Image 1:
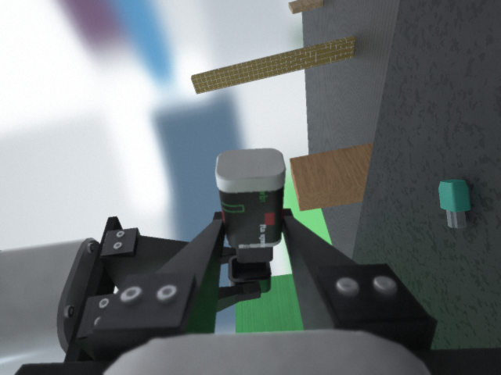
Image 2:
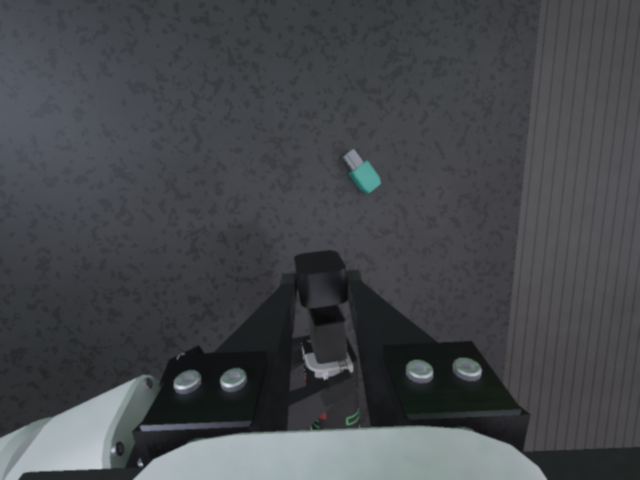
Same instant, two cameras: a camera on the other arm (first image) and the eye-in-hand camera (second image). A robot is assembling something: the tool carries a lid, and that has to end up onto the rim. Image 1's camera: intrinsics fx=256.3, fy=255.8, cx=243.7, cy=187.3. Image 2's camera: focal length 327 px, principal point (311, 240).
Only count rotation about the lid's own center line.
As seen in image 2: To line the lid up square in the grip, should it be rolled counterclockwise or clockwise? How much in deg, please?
7° clockwise
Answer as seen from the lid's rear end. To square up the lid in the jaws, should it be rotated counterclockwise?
No
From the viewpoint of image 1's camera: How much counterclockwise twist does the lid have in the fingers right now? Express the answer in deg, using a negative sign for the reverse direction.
-7
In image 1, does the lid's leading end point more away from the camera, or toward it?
Toward
